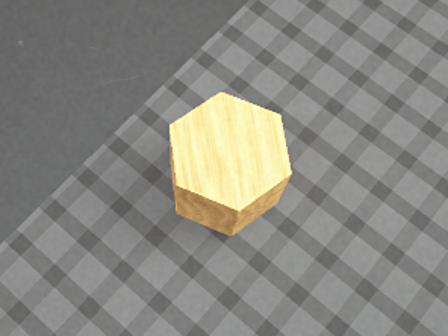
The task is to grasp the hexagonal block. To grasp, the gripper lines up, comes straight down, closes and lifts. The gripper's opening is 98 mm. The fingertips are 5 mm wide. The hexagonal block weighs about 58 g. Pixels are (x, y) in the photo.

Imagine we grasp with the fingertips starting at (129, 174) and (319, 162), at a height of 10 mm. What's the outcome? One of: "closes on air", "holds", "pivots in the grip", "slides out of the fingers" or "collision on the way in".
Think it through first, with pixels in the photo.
Way in: clear.
The fingers overlap it by 30 mm from their tips.
Width at the pads: 52 mm
Once gripped, the pads press on it head-on.
Weight: about 58 g
Center of mass: (226, 166), 3 mm horizontally from the middle of where it's gripped
The pads can hold that.
Answer: holds
